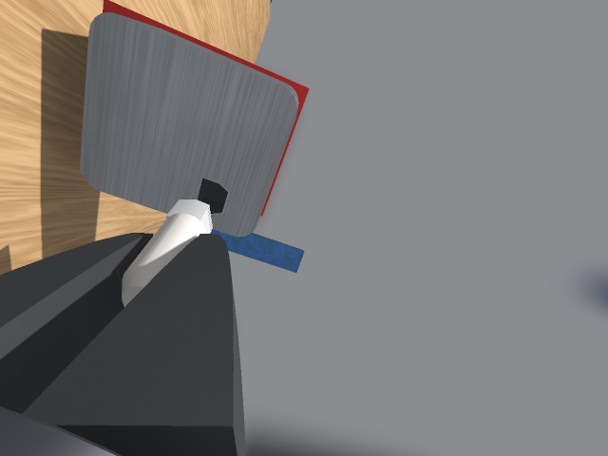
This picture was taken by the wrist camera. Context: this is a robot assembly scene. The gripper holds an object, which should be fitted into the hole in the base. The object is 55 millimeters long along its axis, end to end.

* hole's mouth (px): [212, 198]
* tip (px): [196, 216]
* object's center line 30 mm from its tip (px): [173, 254]
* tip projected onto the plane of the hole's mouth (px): [208, 201]
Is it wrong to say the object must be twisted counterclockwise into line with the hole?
Yes
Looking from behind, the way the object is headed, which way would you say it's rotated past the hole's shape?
Counterclockwise.
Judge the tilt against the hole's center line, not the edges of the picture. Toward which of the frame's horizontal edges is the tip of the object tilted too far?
Toward the top edge
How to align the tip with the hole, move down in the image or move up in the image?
up
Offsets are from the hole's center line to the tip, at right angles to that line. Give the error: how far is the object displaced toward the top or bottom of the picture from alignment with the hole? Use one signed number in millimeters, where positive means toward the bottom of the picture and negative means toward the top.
+2 mm
